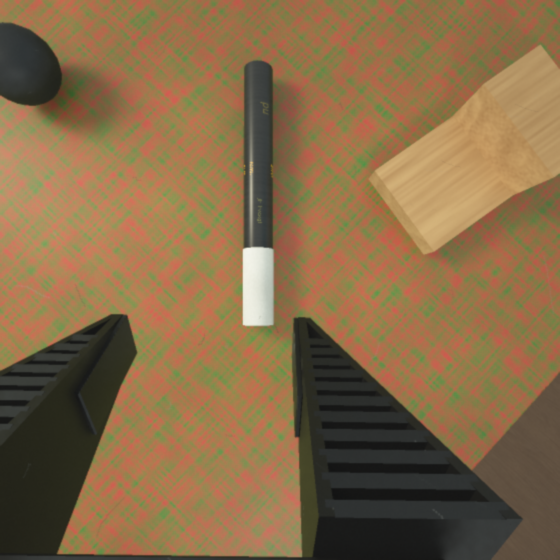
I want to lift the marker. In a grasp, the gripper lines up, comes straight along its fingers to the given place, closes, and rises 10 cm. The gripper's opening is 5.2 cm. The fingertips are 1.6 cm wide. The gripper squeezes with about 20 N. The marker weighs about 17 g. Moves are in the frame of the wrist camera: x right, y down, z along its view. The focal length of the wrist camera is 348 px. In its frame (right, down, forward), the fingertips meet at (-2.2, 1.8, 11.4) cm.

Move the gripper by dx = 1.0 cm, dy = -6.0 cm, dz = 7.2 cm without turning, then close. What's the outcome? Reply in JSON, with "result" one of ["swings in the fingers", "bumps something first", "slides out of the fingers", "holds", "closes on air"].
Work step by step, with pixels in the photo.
Open fingertips: (208, 199) and (305, 201)
Their height above the table: 1.1 cm
Way in: clear.
The fingers overlap it by 1.1 cm from their tips.
Width at the pads: 1.5 cm
Once gripped, the pads press on it head-on.
Weight: about 17 g
Center of mass: (258, 195)
The pads can hold that.
Answer: {"result": "holds"}
